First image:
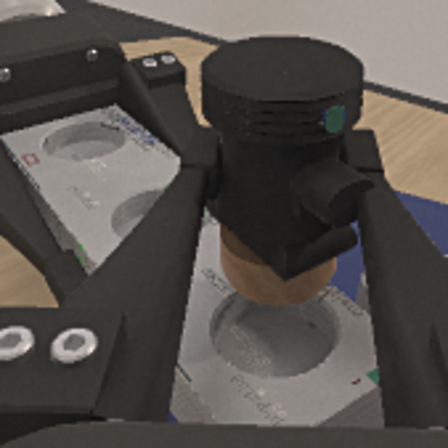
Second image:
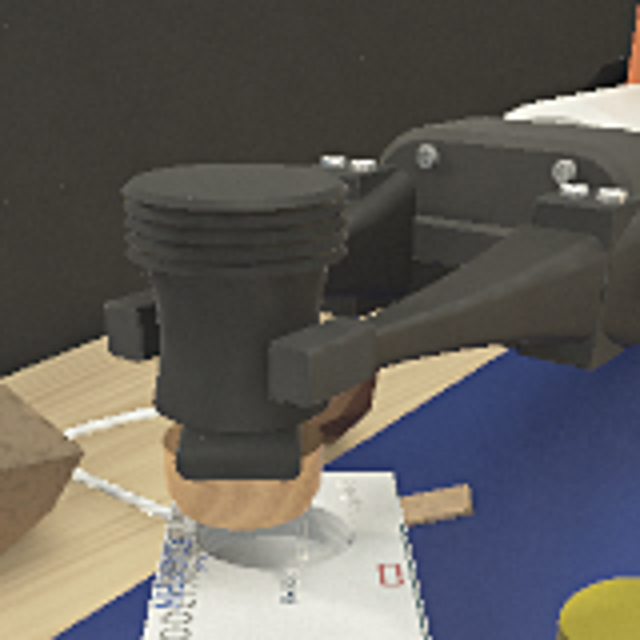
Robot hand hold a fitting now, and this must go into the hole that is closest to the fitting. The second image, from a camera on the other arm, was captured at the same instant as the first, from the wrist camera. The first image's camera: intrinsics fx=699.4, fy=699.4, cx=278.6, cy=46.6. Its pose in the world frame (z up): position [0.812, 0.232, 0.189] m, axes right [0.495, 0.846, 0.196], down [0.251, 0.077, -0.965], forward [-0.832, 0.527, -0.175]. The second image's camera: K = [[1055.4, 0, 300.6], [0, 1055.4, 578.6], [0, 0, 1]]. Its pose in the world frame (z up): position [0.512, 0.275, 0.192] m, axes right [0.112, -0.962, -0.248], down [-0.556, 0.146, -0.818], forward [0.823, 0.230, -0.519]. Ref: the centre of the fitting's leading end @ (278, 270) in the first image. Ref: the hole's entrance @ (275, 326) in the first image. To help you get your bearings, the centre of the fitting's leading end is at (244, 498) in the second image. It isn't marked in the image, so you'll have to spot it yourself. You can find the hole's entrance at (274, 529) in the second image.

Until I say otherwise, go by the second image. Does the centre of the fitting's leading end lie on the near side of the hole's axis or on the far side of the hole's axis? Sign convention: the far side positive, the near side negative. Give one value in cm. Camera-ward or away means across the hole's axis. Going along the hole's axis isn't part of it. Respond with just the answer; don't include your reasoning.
-0.61
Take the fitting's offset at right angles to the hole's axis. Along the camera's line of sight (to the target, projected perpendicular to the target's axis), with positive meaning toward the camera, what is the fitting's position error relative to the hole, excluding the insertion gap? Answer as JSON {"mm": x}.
{"mm": 6.1}
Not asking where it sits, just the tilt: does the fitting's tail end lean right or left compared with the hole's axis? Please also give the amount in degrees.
0 deg
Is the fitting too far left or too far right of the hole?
left
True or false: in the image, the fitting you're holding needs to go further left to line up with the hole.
False
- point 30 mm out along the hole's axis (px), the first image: (277, 221)
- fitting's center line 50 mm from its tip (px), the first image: (282, 87)
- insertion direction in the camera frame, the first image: [-0.02, 0.93, 0.35]
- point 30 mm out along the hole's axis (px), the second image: (272, 382)
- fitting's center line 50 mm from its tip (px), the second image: (236, 220)
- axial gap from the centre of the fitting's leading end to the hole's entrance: 0.98 cm
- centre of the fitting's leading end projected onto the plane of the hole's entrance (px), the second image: (245, 544)
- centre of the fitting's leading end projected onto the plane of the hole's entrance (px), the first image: (277, 302)
